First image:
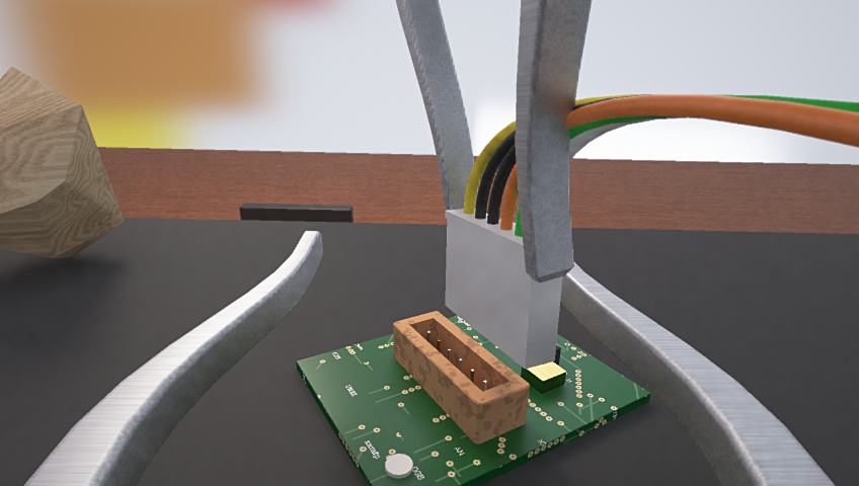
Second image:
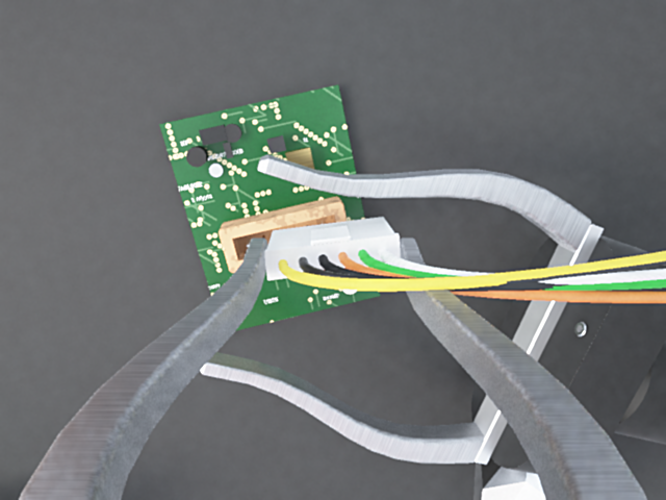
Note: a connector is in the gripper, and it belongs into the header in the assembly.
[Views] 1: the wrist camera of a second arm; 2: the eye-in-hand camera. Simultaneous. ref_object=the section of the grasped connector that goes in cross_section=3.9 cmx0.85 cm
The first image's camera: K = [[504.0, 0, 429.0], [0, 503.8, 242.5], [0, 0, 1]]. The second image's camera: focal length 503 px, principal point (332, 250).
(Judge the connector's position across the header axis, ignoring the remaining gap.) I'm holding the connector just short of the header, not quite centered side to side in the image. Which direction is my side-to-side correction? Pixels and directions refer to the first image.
Leftward.

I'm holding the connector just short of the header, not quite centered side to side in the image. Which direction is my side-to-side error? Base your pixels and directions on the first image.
Rightward.

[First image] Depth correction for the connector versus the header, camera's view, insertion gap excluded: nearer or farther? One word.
farther

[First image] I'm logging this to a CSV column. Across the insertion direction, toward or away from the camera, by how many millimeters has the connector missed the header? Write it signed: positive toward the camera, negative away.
12

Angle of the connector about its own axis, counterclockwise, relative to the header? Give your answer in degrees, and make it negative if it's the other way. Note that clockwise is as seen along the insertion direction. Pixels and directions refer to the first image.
-5

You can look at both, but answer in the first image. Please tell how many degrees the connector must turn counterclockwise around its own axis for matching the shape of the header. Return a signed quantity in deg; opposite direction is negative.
5

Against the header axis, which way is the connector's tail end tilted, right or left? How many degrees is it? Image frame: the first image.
Left, 1°

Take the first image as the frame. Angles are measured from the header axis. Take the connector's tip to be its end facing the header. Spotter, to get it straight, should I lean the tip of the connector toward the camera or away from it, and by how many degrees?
Away from the camera, 4°

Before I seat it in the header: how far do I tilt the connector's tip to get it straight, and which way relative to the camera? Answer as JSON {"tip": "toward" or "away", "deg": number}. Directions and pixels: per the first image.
{"tip": "away", "deg": 4}

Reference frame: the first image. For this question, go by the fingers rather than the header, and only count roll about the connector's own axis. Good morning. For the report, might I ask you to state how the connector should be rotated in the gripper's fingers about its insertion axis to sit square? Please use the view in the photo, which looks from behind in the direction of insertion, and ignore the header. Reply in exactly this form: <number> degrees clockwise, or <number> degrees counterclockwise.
7 degrees clockwise

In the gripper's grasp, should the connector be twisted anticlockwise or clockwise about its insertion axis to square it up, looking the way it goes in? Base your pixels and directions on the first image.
Clockwise
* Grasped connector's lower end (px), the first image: (493, 331)
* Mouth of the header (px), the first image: (455, 350)
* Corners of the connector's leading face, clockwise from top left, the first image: (445, 306), (470, 301), (554, 362), (524, 370)
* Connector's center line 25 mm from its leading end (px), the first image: (498, 239)
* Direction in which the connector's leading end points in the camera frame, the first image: [-0.01, 0.96, 0.29]
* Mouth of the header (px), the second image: (286, 237)
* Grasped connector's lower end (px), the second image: (329, 235)
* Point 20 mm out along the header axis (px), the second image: (287, 252)
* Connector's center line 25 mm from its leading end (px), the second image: (332, 254)
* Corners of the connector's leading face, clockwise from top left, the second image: (273, 230), (383, 216), (385, 239), (276, 253)
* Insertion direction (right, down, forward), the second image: [-0.11, -0.27, 0.96]
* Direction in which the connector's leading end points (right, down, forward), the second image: [-0.04, -0.26, 0.96]
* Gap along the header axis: 14 mm
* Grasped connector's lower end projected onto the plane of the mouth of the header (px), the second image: (325, 225)
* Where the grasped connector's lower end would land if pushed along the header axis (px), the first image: (490, 376)
